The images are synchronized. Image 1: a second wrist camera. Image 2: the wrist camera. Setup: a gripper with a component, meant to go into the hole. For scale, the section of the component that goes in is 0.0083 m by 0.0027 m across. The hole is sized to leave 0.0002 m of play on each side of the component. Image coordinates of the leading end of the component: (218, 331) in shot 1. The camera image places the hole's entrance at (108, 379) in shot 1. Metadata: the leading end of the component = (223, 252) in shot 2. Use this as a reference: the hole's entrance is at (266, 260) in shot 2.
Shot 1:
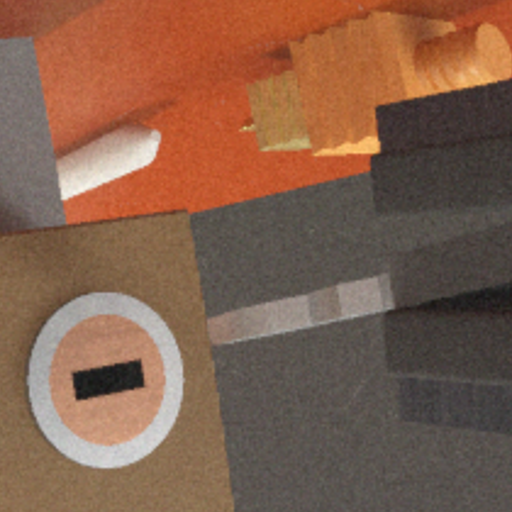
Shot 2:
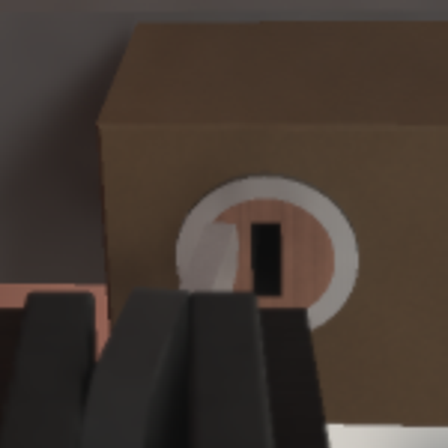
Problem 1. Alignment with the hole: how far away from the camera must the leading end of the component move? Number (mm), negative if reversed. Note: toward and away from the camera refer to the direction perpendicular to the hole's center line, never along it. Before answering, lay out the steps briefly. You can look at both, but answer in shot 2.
Shot 2: tip at (223, 252), hole at (266, 260)
Shot 1: tip at (218, 331), hole at (108, 379)
Let g be the gap along the axis, d the offset away from shot 2's camera, and s the offset to the right in shot 2
s ≈ -4.3 mm
In shot 2 it looks -0.3 mm out along the axis: 0.46 g + 0.89 d + 0.03 s = -0.3
In shot 1 it looks 11.4 mm out along the axis: 0.47 g - 0.88 d + 0.01 s = 11.4
Solving: g = 12.2 mm, d = -6.5 mm
Final answer: 6.5
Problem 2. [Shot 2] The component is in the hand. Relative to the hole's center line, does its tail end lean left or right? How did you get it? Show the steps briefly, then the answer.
Tip at (223, 252)
30 mm back along its center line: (172, 397)
If it were straight, that would be at (196, 433)
The difference has a component of 27.9 px left
At about 13.26 px/mm, that's 27.9 / 13.26 = 2.1 mm
Its tail end leans asin(2.1 / 30) = 4° that way, so its tip points right
Final answer: left
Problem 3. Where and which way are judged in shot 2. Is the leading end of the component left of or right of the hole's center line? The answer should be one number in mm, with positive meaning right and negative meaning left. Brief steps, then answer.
Tip at (223, 252), hole at (266, 260)
Gap along the axis ≈ 12.2 mm
Pushed straight in, it lands at (232, 199)
Its miss has a component of 41.5 px left
Scale that way ≈ 9.65 px/mm
Offset = 41.5 / 9.65 = 4.3 mm
Final answer: -4.3
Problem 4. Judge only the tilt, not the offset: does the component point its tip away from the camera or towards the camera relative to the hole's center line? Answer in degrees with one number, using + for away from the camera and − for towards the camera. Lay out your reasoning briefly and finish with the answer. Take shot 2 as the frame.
Tip at (223, 252)
30 mm back along its center line: (172, 397)
If it were straight, that would be at (196, 433)
The difference has a component of 30.9 px towards the camera
At about 11.18 px/mm, that's 30.9 / 11.18 = 2.8 mm
Its tail end leans asin(2.8 / 30) = 5° that way, so its tip points away from the camera
Final answer: 5
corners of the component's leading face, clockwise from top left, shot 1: (206, 319), (225, 316), (229, 342), (211, 345)
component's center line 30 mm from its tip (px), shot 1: (442, 278)
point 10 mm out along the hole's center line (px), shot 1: (155, 377)
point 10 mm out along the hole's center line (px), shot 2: (262, 307)
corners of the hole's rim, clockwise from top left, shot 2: (250, 222), (281, 222), (282, 297), (252, 296)
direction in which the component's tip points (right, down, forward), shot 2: [0.16, -0.29, 0.94]
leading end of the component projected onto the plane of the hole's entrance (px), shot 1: (158, 337)
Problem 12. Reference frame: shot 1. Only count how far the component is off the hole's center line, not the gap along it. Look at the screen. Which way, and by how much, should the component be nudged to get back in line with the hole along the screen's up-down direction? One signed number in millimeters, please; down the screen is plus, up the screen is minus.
+4.1 mm
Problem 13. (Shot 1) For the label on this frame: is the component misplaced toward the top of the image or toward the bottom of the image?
Top
